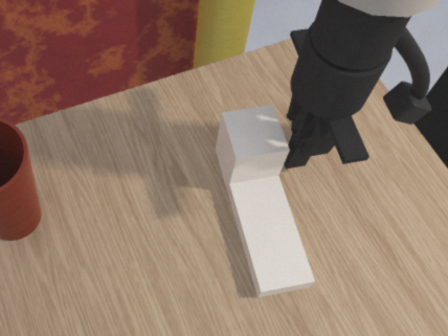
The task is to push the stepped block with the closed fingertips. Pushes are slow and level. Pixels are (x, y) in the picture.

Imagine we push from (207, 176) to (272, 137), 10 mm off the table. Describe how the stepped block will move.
It slides, and turns clockwise by about 45° (seen from above).
